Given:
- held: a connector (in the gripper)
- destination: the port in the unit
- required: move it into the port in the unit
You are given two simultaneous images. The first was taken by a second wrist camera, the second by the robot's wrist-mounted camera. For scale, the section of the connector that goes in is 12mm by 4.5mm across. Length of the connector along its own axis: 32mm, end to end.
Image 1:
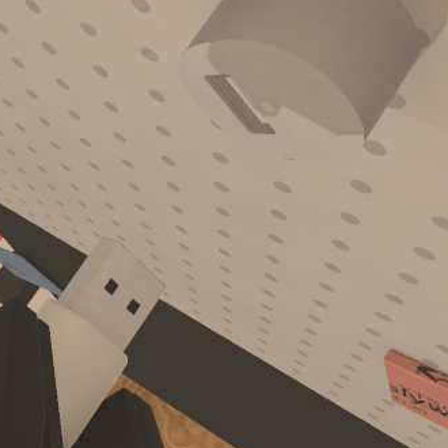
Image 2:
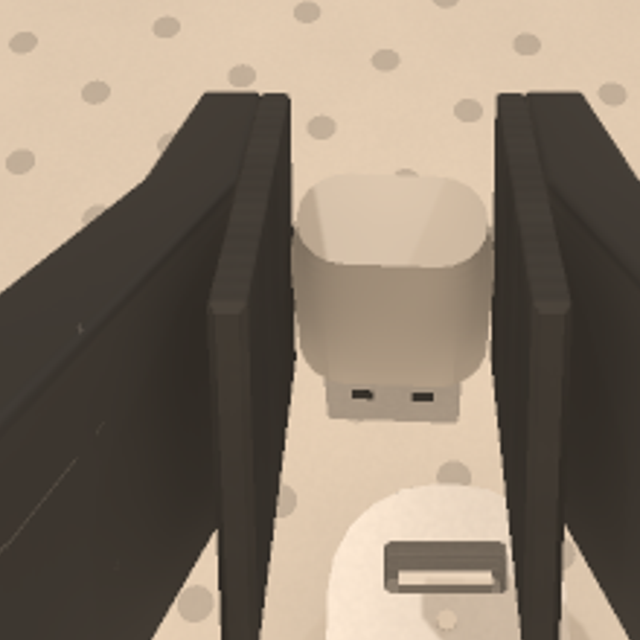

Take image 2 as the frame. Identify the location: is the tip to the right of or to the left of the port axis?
left
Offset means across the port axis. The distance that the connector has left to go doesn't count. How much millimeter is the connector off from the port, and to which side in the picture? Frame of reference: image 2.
5.5 mm to the left
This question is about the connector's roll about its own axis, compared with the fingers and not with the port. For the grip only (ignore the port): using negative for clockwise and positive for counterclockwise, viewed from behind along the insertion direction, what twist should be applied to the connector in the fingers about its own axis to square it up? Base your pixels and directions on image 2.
2°
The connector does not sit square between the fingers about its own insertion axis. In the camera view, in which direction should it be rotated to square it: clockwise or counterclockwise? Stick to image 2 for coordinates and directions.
Counterclockwise
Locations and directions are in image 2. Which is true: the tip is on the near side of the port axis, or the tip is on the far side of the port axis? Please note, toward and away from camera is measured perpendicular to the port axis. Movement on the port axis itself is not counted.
far side
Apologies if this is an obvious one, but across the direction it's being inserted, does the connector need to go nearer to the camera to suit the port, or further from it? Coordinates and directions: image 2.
nearer
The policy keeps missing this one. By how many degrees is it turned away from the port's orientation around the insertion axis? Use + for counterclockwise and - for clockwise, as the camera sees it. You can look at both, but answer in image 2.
-2°
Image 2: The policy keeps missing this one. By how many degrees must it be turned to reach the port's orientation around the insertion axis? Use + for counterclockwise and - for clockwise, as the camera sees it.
2°
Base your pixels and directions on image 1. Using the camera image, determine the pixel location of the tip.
(134, 261)
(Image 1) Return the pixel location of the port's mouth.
(239, 105)
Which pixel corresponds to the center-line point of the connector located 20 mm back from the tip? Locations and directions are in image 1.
(57, 374)
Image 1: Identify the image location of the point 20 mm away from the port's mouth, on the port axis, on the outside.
(163, 216)
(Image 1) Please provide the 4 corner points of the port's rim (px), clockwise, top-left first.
(202, 75), (228, 73), (277, 134), (250, 133)
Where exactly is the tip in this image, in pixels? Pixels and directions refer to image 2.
(394, 398)
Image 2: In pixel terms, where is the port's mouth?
(445, 567)
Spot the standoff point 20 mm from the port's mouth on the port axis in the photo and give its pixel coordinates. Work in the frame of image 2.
(450, 494)
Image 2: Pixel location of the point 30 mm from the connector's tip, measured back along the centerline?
(392, 234)
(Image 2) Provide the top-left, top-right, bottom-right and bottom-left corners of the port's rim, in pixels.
(384, 541), (506, 541), (508, 592), (383, 592)
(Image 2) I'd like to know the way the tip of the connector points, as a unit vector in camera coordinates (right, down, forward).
[0.00, 0.63, 0.78]
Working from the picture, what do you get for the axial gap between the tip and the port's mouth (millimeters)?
25.6 mm
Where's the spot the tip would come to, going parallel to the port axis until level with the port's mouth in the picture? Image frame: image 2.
(394, 501)
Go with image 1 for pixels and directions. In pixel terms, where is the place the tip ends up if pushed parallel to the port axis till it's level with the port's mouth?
(226, 128)
